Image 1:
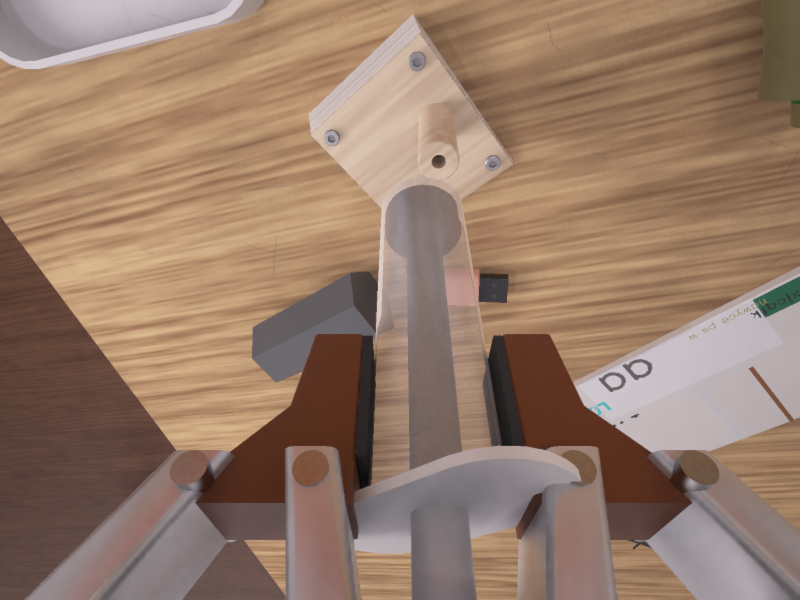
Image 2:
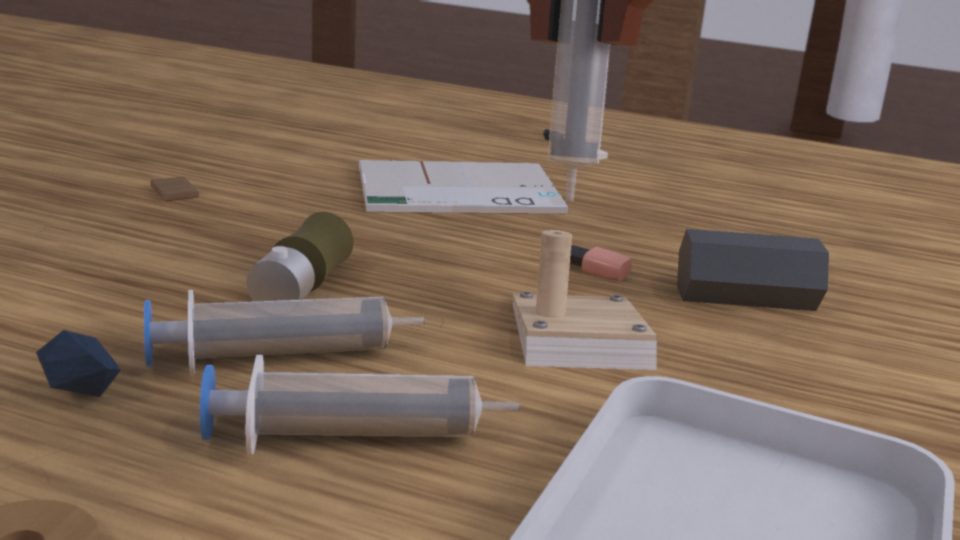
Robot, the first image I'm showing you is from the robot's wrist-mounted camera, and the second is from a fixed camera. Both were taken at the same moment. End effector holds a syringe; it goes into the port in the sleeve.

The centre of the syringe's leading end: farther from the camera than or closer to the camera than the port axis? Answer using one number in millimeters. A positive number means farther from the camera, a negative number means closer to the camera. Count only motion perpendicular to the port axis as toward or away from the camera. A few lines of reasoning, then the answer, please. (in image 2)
Image 2: tip at (569,200), port at (556,233)
Image 1: tip at (420,179), port at (438,161)
Let g be the gap along the axis, d the offset away from image 2's camera, and s the offset to the right in image 2
s ≈ 4.0 mm
In image 2 it looks 13.1 mm out along the axis: 0.98 g + 0.19 d = 13.1
In image 1 it looks 4.0 mm out along the axis: 0.41 g + 0.83 d + 0.37 s = 4.0
Solving: g = 14.1 mm, d = -3.9 mm
Answer: -3.9

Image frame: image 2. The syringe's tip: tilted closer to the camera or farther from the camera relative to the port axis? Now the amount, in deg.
5° closer

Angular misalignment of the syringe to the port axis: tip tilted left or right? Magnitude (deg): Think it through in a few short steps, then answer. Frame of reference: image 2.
Tip at (569,200)
50 mm back along its center line: (581,72)
If it were straight, that would be at (579,72)
The difference has a component of 1.5 px right
At about 2.61 px/mm, that's 1.5 / 2.61 = 0.6 mm
Its tail end leans asin(0.6 / 50) = 1° that way, so its tip points left
Answer: 1° left

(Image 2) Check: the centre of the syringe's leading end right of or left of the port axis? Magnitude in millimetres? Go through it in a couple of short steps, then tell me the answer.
Tip at (569,200), port at (556,233)
Gap along the axis ≈ 14.1 mm
Pushed straight in, it lands at (566,235)
Its miss has a component of 10.1 px right
Scale that way ≈ 2.52 px/mm
Offset = 10.1 / 2.52 = 4.0 mm
Answer: 4.0 mm right
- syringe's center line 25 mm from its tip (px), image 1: (423,236)
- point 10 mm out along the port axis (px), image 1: (439,177)
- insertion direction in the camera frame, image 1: [0.04, -0.65, 0.76]
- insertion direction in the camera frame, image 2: [-0.06, 0.97, 0.23]
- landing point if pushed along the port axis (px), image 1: (420,157)
